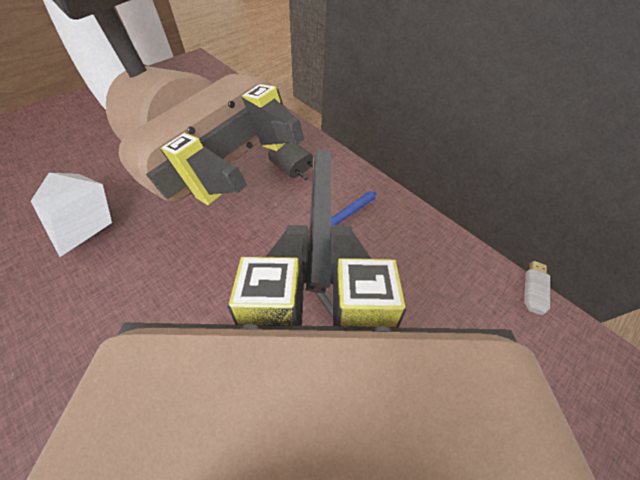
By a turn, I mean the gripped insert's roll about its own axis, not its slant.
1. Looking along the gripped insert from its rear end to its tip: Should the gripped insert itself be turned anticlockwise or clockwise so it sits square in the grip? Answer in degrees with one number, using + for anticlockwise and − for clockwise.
18
